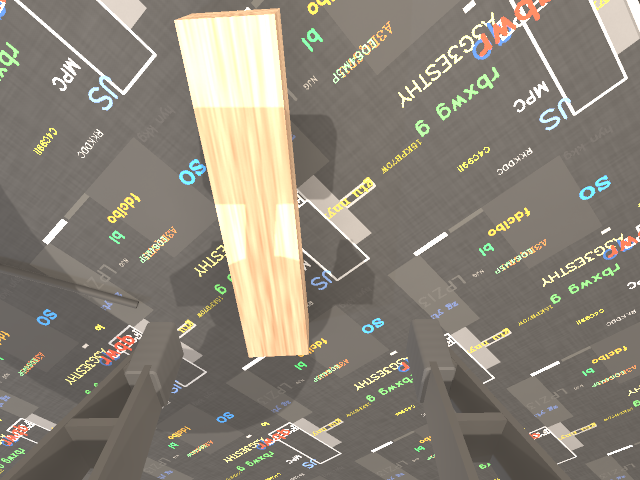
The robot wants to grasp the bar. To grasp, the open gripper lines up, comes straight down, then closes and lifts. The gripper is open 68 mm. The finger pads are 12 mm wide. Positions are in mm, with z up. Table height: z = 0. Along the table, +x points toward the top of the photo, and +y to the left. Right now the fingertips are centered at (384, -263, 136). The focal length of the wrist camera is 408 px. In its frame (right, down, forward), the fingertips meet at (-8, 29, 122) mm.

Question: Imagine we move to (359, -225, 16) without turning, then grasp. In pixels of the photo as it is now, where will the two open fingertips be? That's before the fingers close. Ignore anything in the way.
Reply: (179, 212) and (297, 211)

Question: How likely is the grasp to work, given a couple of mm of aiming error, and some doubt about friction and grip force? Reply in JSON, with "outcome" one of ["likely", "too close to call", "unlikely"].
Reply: {"outcome": "too close to call"}

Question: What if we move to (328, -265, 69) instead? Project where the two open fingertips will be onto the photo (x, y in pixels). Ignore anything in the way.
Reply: (241, 317) and (374, 315)

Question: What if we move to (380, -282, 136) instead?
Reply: (247, 347) and (469, 344)

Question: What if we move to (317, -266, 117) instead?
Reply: (230, 415) and (388, 412)

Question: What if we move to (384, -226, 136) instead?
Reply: (54, 339) and (283, 337)

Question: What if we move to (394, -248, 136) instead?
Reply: (122, 314) and (361, 311)

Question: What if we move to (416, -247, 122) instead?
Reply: (116, 224) and (357, 222)

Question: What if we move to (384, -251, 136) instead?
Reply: (138, 339) and (366, 336)
